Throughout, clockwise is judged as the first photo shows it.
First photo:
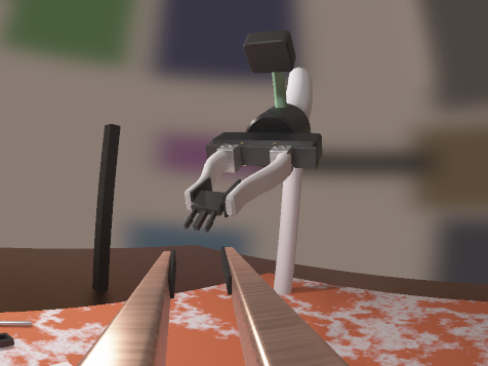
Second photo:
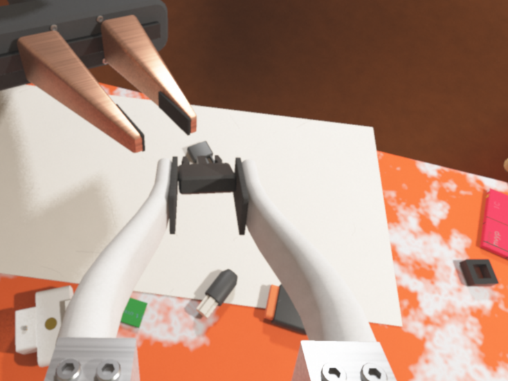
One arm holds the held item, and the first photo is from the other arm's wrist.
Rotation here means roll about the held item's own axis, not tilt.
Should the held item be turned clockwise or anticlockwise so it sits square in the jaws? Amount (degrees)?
anticlockwise, 2.3 degrees

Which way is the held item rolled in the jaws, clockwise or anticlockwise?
clockwise
